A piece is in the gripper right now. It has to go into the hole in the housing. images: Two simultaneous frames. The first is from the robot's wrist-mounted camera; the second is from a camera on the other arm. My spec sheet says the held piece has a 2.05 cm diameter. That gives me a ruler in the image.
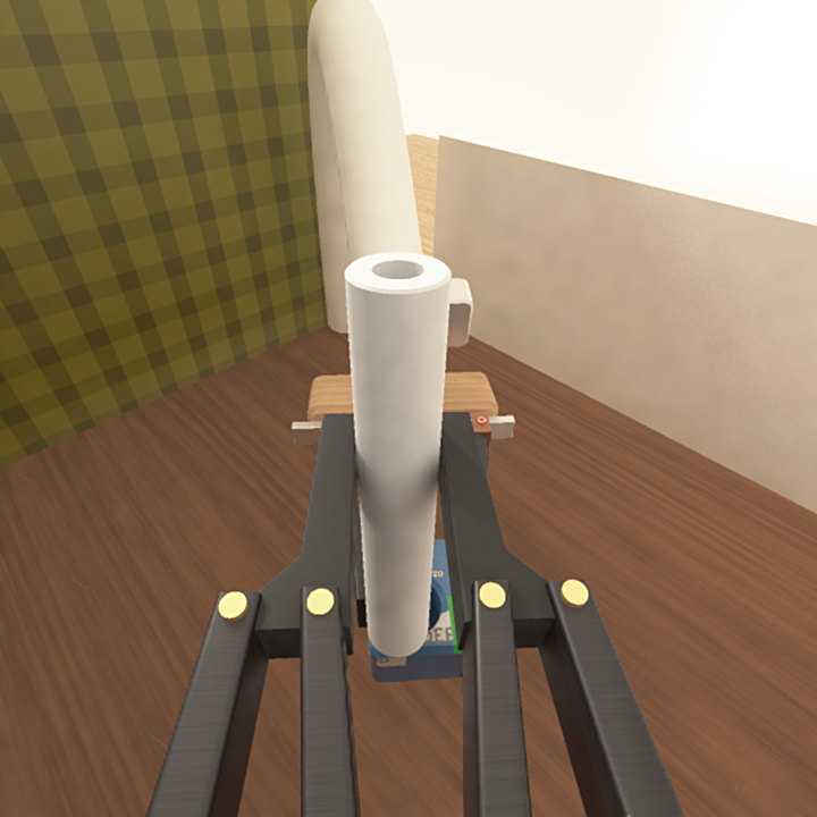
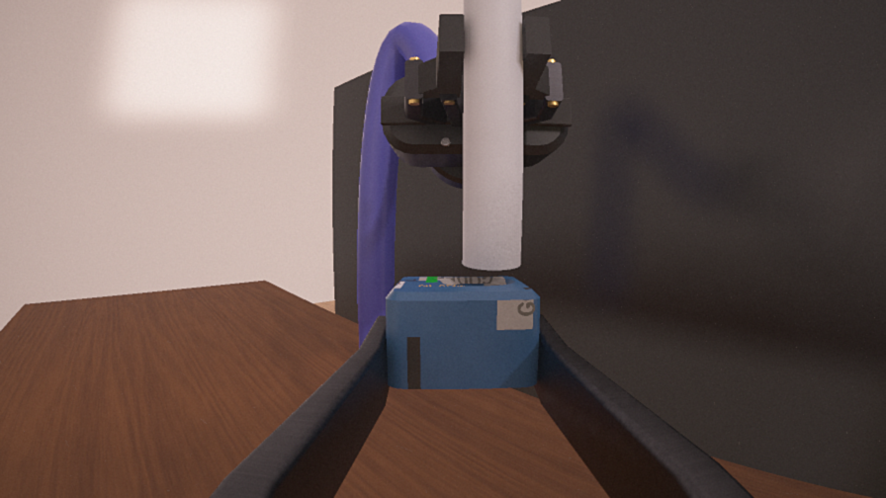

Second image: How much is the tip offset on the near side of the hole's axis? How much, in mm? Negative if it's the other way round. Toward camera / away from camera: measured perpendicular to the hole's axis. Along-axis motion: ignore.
-11

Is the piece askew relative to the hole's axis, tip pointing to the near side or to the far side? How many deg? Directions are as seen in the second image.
Far side, 8.1°

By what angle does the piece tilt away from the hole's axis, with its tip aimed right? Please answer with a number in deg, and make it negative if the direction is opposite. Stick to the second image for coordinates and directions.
-1.1

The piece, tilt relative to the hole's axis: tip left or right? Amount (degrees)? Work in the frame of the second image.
Left, 1.1°

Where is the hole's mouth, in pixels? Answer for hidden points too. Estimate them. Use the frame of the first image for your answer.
[412, 603]

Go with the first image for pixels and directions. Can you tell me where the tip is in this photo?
[397, 627]

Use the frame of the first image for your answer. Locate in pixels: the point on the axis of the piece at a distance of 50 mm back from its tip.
[397, 530]

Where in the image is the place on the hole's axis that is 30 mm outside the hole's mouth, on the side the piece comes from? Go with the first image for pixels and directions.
[415, 562]

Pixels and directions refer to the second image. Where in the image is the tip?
[491, 263]

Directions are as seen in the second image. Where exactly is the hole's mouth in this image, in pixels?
[476, 281]

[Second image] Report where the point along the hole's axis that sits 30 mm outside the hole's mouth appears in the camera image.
[476, 190]

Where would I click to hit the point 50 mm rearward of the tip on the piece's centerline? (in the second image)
[493, 120]

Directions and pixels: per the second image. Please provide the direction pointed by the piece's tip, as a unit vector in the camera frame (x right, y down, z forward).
[0.00, 0.98, 0.18]

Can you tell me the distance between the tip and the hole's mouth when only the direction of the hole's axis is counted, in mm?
5 mm

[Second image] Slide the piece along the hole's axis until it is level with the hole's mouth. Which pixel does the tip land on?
[491, 277]

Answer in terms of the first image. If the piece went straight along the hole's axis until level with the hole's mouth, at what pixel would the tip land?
[397, 633]

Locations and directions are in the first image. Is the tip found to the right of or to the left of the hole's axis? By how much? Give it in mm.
Left, 5 mm

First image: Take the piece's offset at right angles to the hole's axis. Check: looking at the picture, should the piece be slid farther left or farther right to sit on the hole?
Farther right
